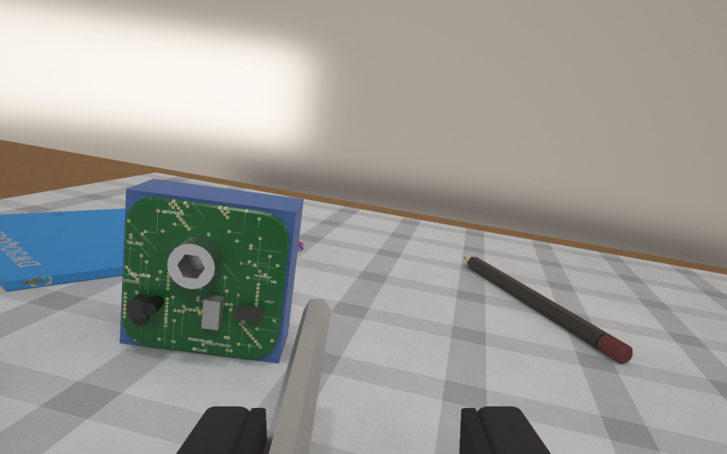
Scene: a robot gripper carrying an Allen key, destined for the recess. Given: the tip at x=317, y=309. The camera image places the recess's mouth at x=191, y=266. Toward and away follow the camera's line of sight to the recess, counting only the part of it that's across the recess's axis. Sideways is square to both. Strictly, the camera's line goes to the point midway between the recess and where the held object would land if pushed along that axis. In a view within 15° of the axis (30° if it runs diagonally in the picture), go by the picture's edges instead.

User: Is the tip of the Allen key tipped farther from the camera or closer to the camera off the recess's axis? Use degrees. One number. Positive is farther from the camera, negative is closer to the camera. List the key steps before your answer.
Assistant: If it were straight, the Allen key would be seen about 22° from end-on
It's seen about 22° from end-on
Its tail end leans 22 - 22 = 0°
Answer: 0
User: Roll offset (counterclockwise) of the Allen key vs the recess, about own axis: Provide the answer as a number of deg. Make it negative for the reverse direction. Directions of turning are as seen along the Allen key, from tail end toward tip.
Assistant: 8
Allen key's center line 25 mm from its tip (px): x=307, y=356
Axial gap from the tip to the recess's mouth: 14.8 mm
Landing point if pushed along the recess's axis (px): x=321, y=288
